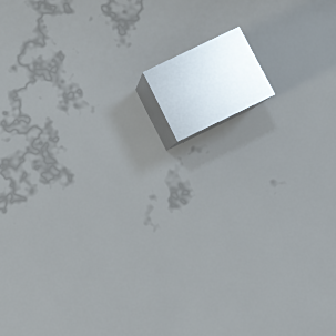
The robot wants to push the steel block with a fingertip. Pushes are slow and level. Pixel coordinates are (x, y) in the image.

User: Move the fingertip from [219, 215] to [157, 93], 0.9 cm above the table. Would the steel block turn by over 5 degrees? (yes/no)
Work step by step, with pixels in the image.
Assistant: In the image, it goes mostly up.
The center of mass is at [200, 91].
The push's line passes left of the center of mass.
Pushing up, left of the center of mass, turns it clockwise.
Answer: yes
